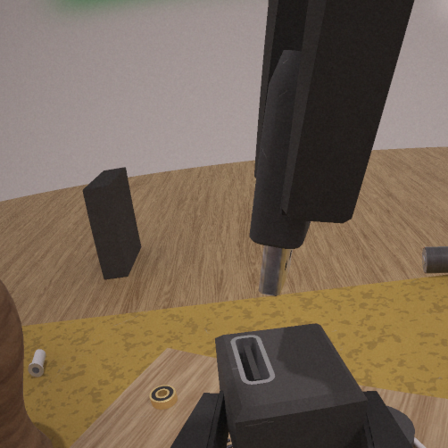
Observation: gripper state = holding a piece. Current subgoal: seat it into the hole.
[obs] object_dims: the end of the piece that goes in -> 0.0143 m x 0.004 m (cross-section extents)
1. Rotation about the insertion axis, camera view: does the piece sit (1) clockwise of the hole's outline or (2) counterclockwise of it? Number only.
1

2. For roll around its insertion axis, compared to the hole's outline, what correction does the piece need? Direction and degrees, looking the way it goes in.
Counterclockwise 22°

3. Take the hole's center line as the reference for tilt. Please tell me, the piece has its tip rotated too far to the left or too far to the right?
Too far to the left.

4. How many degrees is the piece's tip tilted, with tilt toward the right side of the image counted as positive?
-7°

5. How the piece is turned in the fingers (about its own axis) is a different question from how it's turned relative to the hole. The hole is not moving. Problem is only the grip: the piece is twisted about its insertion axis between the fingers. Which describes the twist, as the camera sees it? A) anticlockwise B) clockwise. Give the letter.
B

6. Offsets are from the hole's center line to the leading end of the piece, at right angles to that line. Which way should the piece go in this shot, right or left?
It should go left.

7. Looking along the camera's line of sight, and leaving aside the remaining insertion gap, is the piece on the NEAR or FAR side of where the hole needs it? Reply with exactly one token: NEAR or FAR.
FAR
